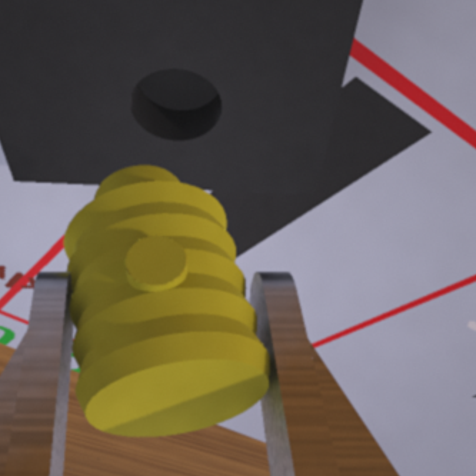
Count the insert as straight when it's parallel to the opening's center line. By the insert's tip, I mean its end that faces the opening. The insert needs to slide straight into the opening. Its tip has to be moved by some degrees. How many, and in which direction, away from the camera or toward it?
3 degrees, toward the camera.
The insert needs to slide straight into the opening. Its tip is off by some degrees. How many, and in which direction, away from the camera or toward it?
3 degrees, away from the camera.
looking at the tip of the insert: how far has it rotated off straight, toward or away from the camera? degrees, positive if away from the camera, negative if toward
+3°
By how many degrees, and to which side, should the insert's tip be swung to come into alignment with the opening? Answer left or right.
15 degrees, right
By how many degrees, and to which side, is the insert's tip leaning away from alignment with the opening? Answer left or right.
15 degrees, left
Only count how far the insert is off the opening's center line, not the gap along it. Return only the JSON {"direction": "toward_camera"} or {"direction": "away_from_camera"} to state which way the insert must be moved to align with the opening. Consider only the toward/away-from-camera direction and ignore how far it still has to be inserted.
{"direction": "toward_camera"}
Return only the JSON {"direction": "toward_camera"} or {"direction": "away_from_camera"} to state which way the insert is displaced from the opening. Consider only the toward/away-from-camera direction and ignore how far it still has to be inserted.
{"direction": "away_from_camera"}
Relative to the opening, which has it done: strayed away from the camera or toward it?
away
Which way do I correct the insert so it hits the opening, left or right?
right
